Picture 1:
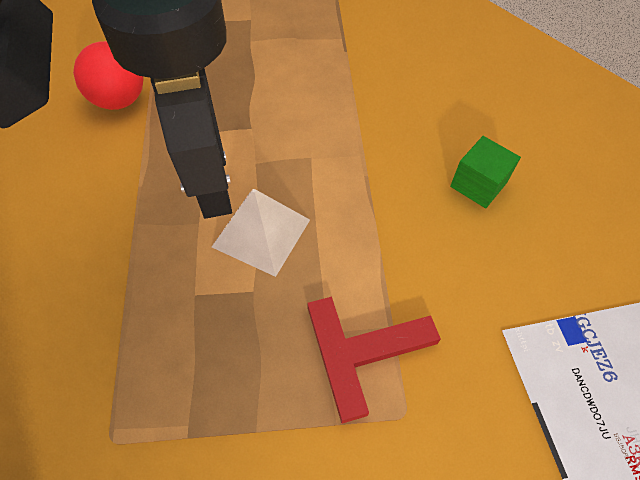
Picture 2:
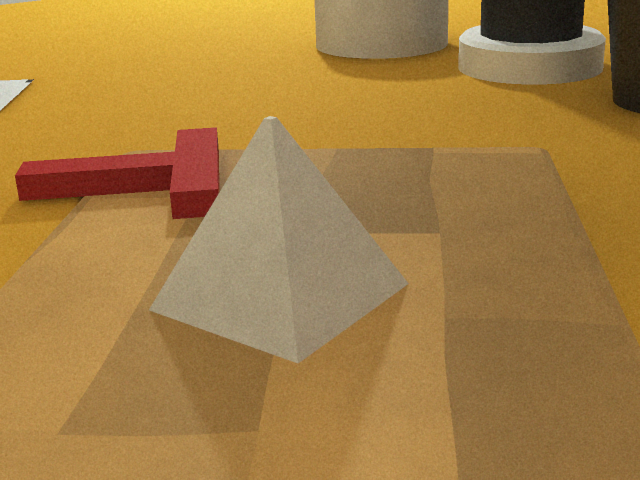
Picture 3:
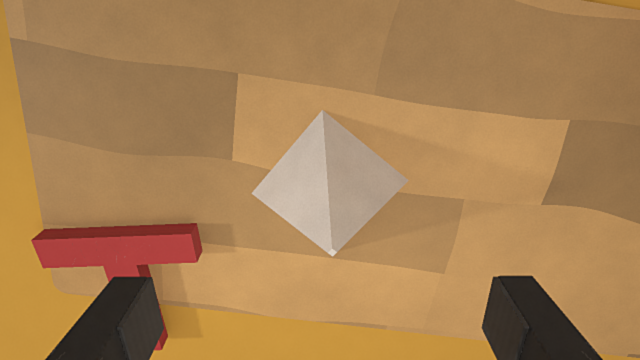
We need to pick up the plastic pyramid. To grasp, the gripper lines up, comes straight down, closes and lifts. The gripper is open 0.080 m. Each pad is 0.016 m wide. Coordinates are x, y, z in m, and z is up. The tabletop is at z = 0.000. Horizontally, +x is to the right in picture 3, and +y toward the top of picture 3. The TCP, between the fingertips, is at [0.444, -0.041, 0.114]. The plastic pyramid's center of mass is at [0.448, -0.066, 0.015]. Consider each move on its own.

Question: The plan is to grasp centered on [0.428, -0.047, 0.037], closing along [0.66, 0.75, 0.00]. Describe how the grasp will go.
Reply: The fingers miss it, and close on air.

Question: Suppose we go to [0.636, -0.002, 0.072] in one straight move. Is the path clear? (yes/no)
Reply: yes

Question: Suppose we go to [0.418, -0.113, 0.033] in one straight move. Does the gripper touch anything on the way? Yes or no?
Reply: No
